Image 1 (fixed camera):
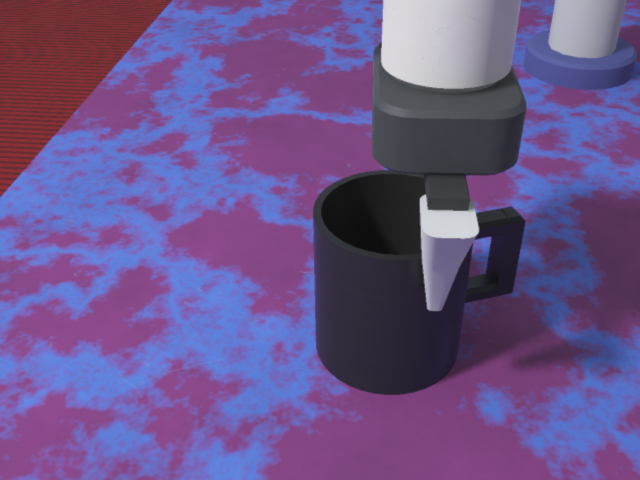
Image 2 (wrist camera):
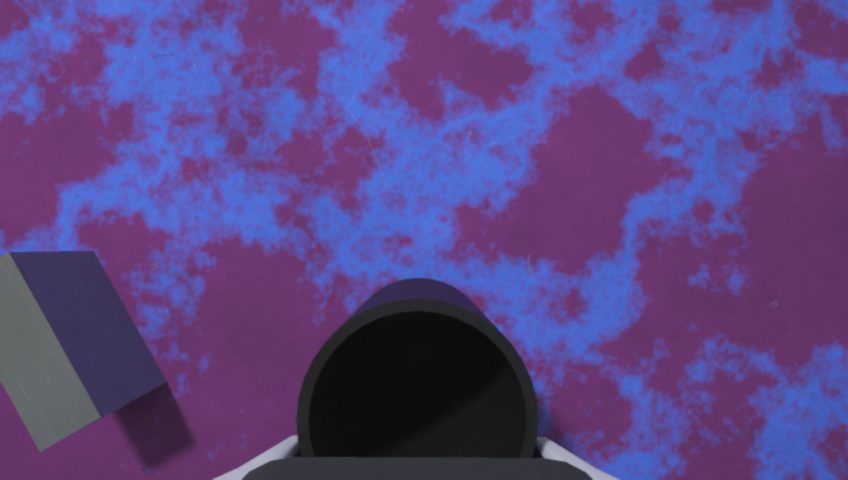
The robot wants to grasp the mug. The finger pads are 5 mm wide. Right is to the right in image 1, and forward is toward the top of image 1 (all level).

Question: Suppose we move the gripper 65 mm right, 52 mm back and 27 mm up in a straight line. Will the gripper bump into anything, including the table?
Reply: No
